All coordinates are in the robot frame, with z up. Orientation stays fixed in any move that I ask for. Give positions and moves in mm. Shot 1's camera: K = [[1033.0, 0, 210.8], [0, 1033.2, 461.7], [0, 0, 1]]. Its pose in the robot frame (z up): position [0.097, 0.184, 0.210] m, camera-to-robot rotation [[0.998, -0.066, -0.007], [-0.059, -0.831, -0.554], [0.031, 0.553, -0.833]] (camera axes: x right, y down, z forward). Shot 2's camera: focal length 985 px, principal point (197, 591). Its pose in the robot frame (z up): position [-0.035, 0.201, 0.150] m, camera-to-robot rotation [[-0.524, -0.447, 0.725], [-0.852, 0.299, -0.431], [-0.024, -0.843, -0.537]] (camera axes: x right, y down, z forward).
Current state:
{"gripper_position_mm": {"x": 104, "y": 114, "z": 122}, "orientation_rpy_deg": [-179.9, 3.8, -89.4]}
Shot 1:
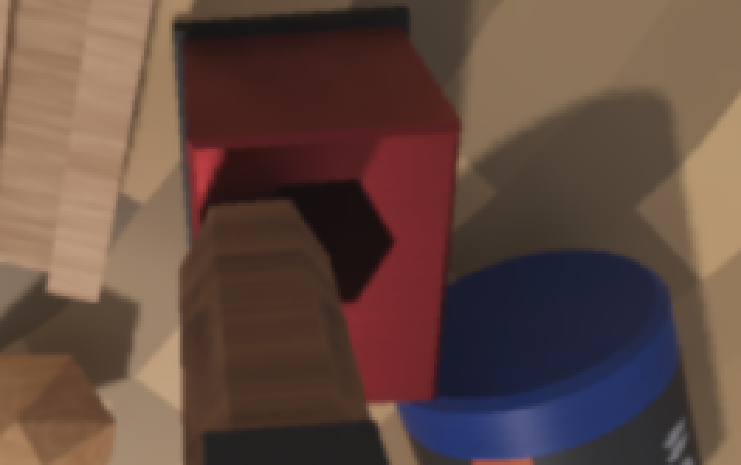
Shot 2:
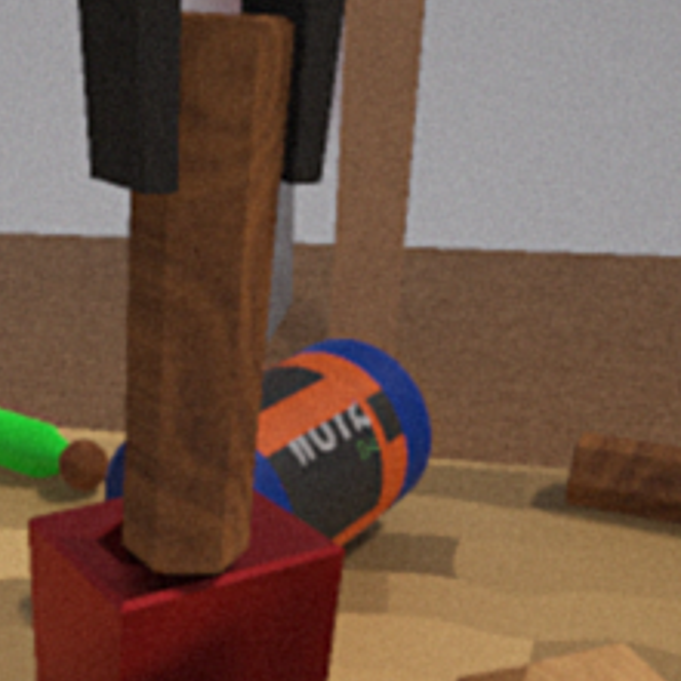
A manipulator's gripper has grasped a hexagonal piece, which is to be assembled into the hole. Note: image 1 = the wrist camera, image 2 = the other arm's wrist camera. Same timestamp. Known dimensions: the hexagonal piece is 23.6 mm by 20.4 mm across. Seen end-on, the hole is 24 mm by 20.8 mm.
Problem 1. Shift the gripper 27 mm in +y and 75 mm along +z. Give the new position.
{"x": 104, "y": 141, "z": 197}
